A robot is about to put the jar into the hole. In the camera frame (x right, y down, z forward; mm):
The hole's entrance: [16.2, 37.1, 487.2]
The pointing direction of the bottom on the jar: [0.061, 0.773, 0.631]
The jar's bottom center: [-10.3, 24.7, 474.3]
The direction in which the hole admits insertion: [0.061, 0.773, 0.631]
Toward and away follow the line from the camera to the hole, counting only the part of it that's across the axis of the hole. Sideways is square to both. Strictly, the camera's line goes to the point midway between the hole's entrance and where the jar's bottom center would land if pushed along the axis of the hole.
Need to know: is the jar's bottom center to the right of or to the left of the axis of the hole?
left

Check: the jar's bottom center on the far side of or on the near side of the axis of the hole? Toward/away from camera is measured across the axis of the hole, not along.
near side

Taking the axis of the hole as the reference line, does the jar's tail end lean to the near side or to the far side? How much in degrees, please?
0°
